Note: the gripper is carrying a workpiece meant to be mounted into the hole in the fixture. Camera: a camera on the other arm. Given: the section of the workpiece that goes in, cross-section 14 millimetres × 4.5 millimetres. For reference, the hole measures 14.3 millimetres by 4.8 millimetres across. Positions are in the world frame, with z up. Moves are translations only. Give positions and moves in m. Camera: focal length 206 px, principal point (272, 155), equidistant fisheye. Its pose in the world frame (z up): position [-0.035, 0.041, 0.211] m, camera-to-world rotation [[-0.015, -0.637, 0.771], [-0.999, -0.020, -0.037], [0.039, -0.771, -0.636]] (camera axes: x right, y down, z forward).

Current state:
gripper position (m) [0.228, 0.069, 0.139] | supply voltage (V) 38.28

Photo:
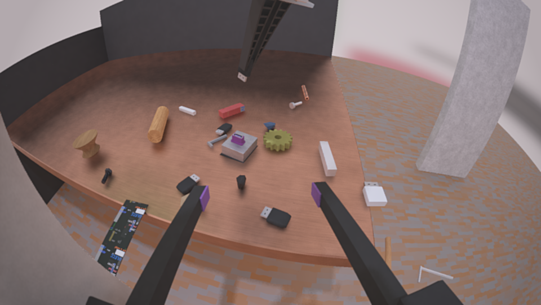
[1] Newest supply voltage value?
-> 38.28 V
